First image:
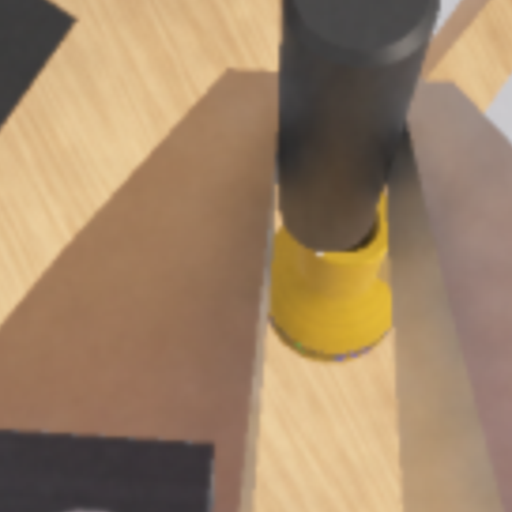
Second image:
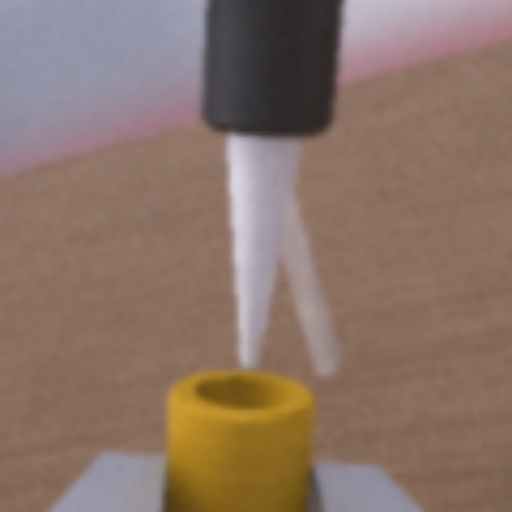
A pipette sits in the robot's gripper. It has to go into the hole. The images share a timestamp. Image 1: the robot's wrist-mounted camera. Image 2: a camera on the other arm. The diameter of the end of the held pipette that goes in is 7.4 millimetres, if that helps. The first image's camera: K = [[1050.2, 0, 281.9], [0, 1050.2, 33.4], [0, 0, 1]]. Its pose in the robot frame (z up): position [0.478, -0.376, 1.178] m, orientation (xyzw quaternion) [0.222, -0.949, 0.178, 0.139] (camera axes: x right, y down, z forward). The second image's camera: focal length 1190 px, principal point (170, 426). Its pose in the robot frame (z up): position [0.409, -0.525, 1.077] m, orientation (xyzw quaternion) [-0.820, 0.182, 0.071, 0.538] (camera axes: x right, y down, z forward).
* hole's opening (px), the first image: (348, 220)
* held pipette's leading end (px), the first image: (320, 249)
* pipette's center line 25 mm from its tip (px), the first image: (327, 203)
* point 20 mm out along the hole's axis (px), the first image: (358, 181)
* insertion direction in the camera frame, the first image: [-0.01, 0.43, 0.90]
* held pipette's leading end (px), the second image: (249, 365)
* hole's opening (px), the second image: (243, 392)
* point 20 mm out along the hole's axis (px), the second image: (256, 185)
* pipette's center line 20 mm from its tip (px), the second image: (263, 166)
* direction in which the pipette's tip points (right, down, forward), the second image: [-0.04, 0.93, 0.35]
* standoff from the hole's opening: 0.7 mm
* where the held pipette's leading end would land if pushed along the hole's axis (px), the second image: (249, 372)
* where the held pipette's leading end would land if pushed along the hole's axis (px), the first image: (320, 251)

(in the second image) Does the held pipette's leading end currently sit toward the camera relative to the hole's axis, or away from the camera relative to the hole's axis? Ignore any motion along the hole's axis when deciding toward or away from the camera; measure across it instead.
away

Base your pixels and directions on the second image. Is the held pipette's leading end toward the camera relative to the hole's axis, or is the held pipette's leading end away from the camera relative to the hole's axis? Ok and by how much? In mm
6.4 mm away

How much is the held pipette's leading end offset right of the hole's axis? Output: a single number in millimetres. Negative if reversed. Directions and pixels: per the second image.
0.5

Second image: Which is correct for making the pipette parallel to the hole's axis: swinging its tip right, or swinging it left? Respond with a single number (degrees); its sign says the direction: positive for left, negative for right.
0
